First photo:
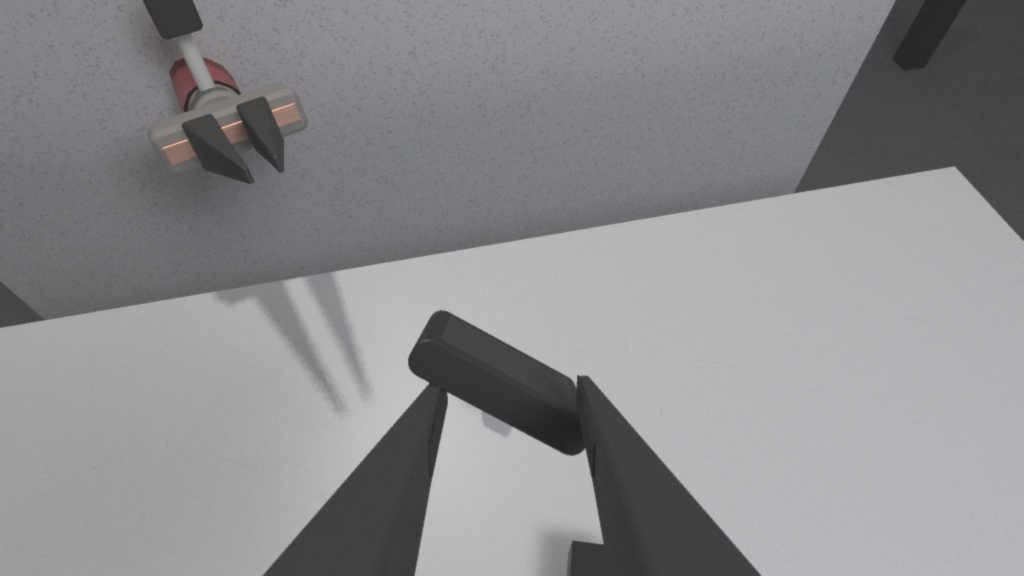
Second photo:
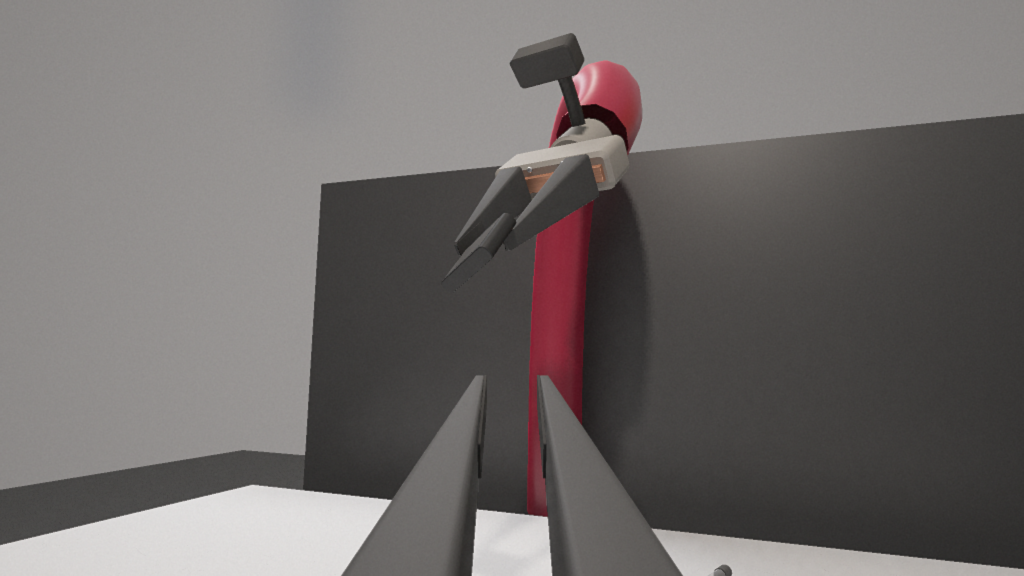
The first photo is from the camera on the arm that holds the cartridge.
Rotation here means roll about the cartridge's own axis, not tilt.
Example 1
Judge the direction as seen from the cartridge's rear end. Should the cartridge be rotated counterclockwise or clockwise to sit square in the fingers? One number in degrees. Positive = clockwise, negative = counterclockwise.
-29
